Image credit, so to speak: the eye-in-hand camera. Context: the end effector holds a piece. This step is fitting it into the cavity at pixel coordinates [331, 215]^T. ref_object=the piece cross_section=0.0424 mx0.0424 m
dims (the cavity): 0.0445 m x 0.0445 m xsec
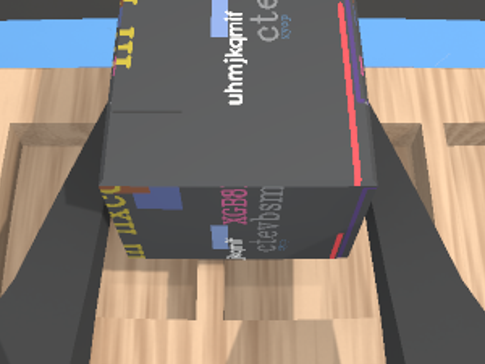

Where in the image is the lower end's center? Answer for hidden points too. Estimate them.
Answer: [238, 163]
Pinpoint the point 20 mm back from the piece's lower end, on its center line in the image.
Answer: [238, 113]
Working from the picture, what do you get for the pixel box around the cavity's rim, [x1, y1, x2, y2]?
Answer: [223, 122, 445, 320]
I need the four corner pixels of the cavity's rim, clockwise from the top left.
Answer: [225, 123], [421, 122], [445, 314], [223, 320]
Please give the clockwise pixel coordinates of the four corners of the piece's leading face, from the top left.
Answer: [146, 81], [329, 81], [342, 255], [133, 255]
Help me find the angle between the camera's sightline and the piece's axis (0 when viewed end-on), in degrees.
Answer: 27
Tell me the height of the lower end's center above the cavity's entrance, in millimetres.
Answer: 5.8
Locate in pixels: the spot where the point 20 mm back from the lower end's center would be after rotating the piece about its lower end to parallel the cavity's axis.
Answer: [238, 113]
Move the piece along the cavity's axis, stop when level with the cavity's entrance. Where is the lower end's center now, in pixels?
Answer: [238, 175]
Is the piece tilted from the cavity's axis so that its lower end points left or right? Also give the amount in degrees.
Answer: 0°
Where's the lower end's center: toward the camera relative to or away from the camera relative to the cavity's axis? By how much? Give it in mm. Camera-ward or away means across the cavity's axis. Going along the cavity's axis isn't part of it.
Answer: 6.2 mm away
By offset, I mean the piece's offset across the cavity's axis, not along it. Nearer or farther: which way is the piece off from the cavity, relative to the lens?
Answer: Farther
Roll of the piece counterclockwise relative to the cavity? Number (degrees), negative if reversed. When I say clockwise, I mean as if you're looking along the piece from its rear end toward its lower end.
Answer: 0
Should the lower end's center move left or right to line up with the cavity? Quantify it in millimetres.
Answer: 20.6 mm right
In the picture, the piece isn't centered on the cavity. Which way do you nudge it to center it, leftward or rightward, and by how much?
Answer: Rightward, 20.6 mm
